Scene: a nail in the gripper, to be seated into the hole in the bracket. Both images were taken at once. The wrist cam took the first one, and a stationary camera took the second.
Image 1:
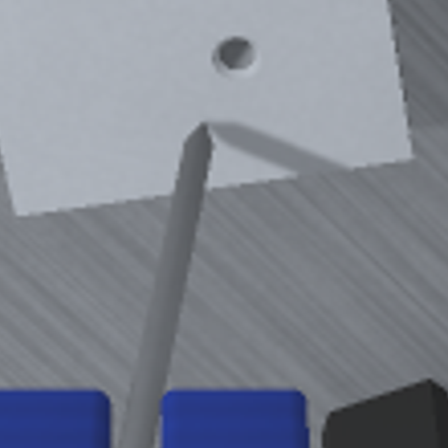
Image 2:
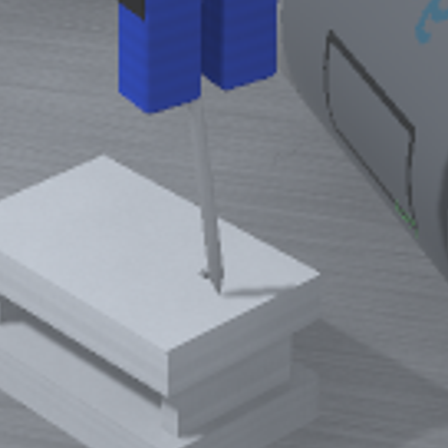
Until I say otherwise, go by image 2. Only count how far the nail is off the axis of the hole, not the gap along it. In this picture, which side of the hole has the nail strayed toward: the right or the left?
It has strayed toward the right.

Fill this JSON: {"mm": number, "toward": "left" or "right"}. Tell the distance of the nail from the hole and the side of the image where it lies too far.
{"mm": 1, "toward": "right"}

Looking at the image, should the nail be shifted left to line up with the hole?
Yes

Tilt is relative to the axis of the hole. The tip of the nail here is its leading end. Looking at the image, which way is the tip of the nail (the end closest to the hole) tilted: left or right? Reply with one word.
right

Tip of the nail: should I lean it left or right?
Left.

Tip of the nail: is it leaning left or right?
Right.

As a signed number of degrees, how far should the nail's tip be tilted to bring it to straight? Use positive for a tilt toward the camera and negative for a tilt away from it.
+2°

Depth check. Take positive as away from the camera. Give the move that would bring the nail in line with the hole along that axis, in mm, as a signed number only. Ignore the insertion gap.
+5

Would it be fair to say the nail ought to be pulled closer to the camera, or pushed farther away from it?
pushed
